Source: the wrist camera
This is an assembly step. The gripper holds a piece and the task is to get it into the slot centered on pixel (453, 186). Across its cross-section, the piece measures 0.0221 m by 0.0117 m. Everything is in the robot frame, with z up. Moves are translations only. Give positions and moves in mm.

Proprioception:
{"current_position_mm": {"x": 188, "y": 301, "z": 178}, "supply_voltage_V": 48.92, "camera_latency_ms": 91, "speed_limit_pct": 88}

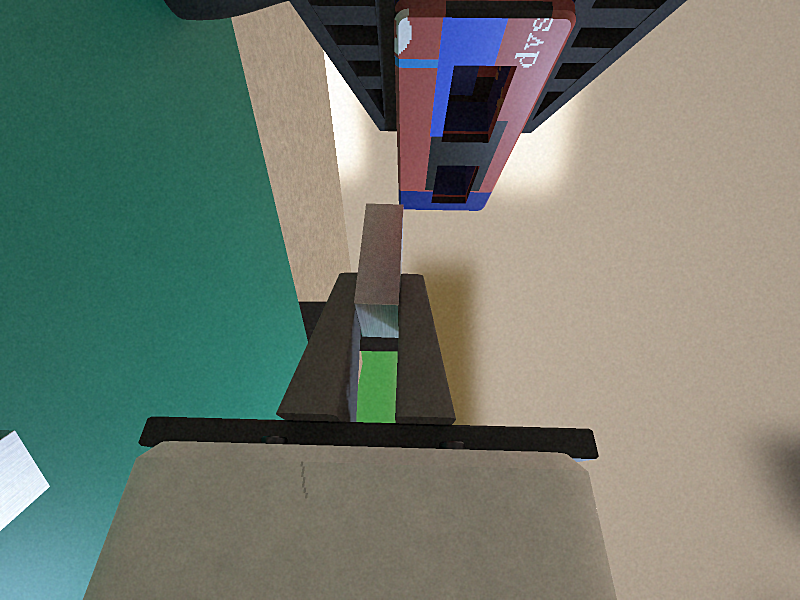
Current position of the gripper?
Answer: {"x": 188, "y": 301, "z": 178}

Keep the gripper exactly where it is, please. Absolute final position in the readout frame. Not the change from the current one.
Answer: {"x": 188, "y": 301, "z": 178}
